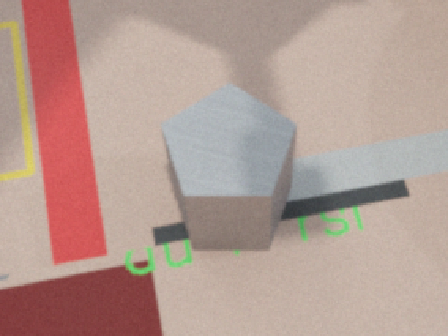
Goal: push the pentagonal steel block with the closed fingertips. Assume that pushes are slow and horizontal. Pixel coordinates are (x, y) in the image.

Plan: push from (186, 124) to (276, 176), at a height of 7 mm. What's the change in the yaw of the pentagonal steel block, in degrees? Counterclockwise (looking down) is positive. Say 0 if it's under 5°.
-40
